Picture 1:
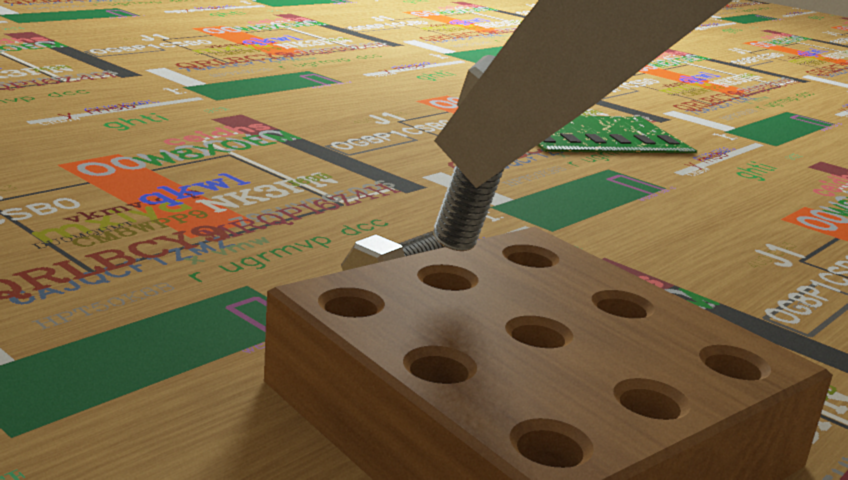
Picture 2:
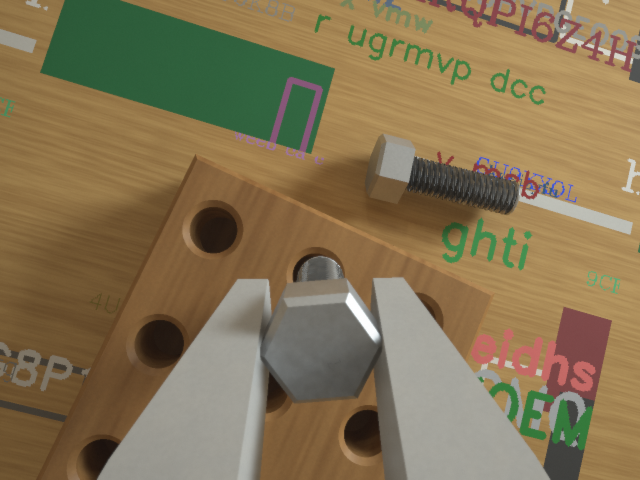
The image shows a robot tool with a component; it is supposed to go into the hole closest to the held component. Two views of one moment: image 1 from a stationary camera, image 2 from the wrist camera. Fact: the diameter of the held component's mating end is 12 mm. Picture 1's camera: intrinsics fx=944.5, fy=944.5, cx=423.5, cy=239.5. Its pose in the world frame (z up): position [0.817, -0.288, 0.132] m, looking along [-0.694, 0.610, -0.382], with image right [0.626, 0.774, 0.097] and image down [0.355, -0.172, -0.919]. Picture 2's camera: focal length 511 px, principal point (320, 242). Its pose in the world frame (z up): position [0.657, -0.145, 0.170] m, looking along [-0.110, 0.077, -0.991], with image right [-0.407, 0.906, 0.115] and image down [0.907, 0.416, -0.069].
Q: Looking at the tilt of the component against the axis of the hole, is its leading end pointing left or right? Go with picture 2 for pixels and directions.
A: Right
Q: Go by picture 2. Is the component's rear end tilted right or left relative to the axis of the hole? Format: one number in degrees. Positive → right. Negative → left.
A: -6
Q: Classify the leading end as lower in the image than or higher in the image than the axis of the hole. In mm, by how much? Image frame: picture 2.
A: Lower, 0.5 mm
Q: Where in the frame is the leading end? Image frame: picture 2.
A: (320, 277)
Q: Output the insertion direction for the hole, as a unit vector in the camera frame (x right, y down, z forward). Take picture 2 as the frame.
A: [-0.12, 0.07, 0.99]
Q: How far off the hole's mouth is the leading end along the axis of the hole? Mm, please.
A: 11.4 mm
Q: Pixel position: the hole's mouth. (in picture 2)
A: (316, 276)
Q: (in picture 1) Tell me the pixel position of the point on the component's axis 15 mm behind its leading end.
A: (471, 191)
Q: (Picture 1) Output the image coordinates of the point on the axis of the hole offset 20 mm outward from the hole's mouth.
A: (456, 206)
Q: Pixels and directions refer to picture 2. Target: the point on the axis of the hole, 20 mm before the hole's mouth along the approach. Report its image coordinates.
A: (324, 276)
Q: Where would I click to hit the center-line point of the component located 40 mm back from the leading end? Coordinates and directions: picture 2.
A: (321, 333)
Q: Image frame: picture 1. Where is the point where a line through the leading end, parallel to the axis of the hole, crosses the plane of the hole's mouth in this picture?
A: (449, 277)
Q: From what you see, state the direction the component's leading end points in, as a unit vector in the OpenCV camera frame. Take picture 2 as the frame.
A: [0.00, -0.18, 0.98]
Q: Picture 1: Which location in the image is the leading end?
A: (454, 238)
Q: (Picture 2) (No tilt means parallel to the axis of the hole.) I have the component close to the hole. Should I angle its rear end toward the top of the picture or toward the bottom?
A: Top
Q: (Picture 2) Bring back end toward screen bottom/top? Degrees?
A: Toward screen top, 15°
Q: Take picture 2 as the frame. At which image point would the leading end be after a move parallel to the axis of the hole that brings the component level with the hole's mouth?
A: (315, 277)
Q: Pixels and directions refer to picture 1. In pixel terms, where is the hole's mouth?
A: (447, 277)
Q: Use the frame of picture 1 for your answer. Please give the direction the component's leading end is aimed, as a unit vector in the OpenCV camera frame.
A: [-0.27, 0.79, 0.56]
